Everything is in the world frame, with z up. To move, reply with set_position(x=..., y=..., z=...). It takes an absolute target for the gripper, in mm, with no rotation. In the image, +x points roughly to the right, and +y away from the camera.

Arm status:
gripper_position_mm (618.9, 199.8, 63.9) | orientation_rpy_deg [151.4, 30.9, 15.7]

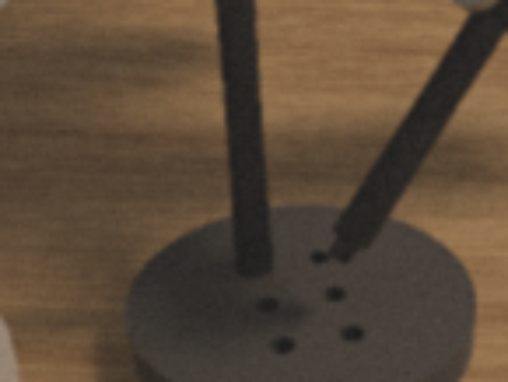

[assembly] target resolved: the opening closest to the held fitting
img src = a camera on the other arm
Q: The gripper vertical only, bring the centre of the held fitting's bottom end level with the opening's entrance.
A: set_position(x=618.9, y=199.8, z=52.7)
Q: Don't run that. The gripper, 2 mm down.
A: set_position(x=618.9, y=199.8, z=61.9)
